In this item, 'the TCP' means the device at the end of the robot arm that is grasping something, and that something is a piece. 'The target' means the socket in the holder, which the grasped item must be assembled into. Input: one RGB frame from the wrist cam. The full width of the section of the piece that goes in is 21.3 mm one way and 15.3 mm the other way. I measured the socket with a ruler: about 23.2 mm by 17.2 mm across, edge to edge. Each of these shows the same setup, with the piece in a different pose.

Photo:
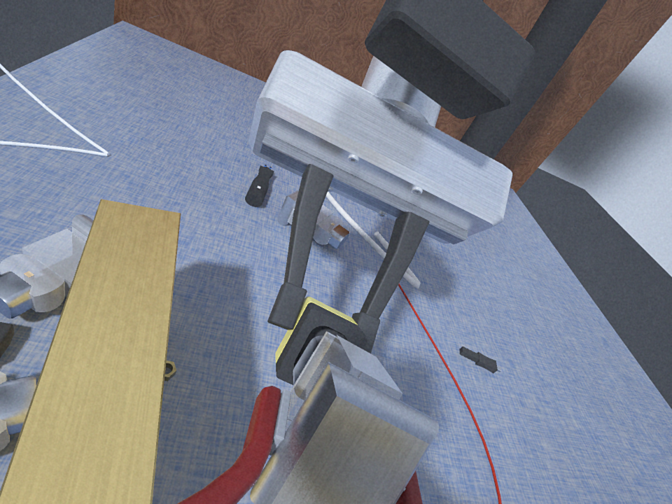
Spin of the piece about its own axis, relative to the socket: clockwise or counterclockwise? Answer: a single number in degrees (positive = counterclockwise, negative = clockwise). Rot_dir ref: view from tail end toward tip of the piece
-2.8

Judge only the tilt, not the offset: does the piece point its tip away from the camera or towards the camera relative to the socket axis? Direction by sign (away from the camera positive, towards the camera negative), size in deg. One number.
0.2

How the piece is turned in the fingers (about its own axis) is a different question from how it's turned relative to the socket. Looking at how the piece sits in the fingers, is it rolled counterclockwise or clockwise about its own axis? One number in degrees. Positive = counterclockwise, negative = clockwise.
-2.8
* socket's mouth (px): (321, 355)
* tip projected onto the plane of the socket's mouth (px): (317, 359)

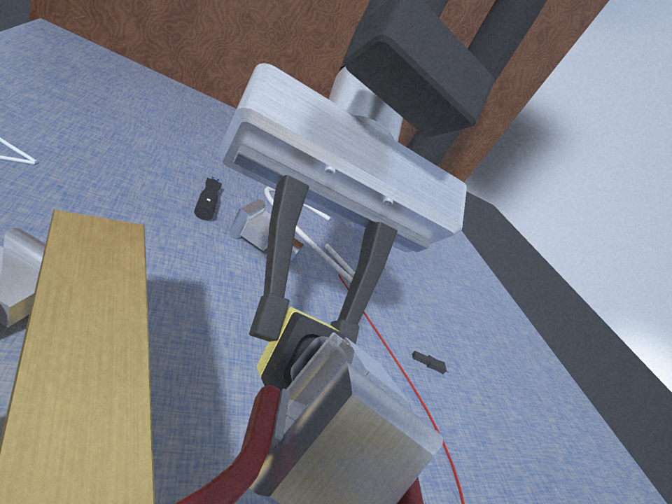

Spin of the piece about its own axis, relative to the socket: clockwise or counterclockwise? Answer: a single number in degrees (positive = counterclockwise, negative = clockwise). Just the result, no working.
-11.4

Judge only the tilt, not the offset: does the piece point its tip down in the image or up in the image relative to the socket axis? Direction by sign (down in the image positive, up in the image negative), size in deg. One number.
-2.4

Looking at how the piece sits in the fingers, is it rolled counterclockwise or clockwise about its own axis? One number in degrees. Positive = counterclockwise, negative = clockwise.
-11.4
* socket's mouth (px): (310, 363)
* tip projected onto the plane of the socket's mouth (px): (314, 359)

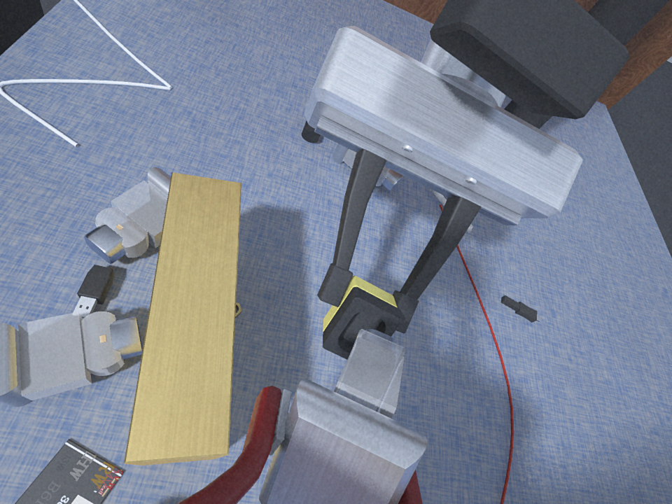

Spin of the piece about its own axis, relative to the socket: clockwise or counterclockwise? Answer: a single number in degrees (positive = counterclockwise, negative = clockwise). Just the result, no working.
12.4

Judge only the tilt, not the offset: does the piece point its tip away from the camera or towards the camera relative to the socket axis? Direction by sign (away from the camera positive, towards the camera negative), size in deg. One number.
11.3

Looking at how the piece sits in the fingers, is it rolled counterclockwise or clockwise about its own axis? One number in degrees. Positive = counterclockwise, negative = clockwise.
12.4
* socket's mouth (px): (361, 334)
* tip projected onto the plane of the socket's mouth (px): (367, 319)

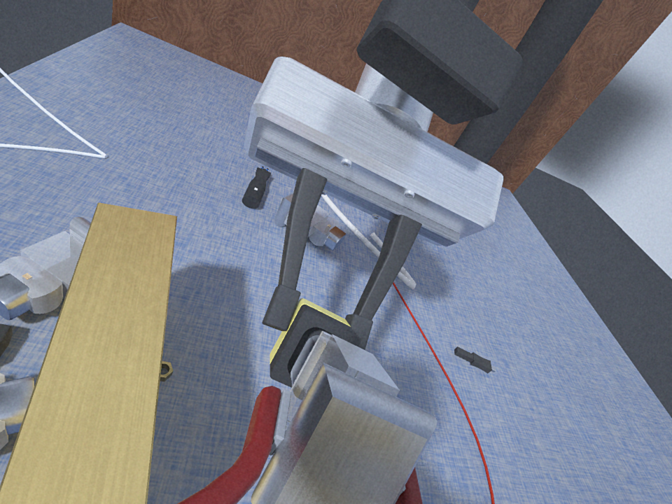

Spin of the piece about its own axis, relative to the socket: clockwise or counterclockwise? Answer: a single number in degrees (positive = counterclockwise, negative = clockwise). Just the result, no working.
0.0

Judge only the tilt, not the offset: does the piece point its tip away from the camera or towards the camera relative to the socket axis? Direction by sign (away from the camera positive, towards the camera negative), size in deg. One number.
0.0

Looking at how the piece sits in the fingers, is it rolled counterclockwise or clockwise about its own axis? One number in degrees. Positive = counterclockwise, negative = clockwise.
0.0
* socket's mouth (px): (314, 356)
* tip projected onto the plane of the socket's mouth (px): (314, 356)

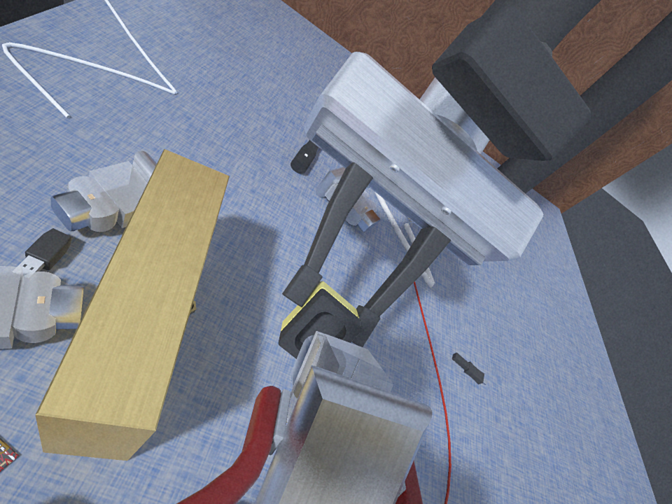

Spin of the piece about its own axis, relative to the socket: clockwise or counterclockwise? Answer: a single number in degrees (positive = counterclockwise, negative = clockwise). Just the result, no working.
18.6

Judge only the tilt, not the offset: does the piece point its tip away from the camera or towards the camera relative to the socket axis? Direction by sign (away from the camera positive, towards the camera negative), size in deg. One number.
7.0

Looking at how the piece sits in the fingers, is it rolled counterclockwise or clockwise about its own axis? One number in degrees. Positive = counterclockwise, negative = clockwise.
5.8
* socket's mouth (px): (320, 336)
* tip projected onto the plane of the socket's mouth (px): (315, 335)

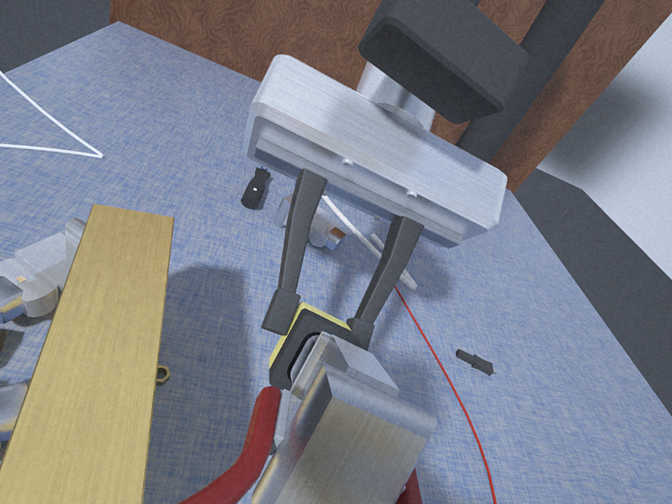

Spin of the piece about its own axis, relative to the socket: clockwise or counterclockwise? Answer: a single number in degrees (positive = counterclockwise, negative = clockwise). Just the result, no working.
0.0

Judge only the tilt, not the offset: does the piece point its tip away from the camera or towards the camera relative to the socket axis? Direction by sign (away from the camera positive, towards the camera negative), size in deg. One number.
0.1

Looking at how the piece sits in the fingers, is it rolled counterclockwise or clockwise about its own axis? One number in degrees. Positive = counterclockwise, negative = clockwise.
0.0
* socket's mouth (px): (314, 361)
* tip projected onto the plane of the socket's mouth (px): (315, 360)

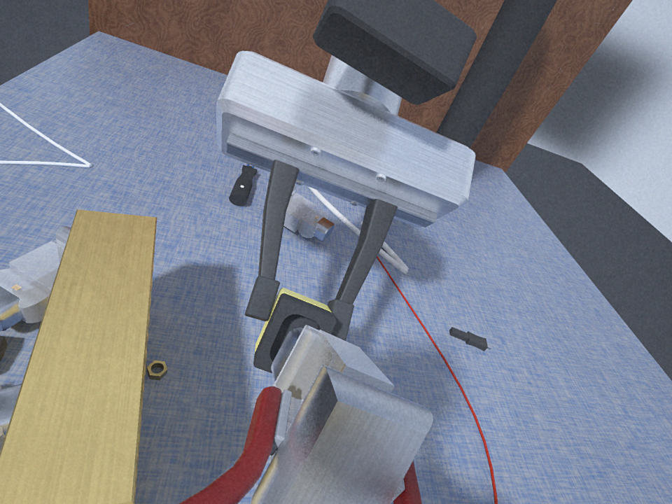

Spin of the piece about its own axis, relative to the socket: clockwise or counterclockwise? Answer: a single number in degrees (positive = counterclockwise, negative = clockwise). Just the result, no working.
-4.5

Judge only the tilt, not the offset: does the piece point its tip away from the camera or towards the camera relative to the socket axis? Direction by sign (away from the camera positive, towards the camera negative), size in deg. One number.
-4.6

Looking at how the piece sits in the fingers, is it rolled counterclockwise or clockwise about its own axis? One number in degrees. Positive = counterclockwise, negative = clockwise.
0.0
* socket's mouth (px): (295, 342)
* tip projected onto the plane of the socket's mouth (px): (294, 344)

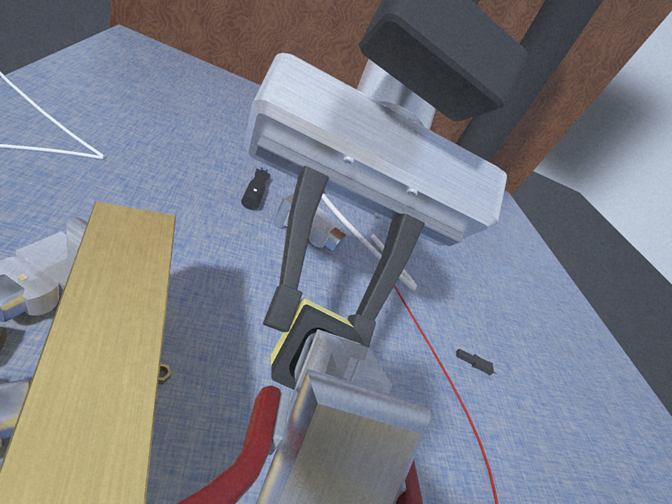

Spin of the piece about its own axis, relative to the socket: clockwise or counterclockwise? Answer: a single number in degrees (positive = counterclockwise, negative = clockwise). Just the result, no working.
7.8

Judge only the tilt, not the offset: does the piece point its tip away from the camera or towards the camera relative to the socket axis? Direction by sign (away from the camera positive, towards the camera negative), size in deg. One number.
-1.3

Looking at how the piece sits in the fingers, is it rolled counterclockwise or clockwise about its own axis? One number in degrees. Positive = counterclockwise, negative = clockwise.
7.8
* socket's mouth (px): (316, 357)
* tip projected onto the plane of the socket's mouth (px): (317, 356)
